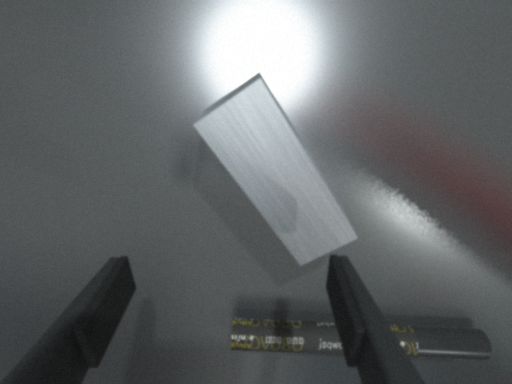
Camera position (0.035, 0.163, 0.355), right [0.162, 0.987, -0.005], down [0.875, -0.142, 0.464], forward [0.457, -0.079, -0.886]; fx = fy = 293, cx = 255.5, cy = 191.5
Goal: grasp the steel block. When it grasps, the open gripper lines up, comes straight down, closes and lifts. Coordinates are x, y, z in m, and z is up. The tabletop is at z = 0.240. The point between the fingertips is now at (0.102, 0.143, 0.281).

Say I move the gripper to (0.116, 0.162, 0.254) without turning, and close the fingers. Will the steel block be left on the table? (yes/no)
yes

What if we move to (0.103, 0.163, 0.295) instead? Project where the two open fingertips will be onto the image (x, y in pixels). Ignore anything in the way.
(184, 300) and (409, 299)
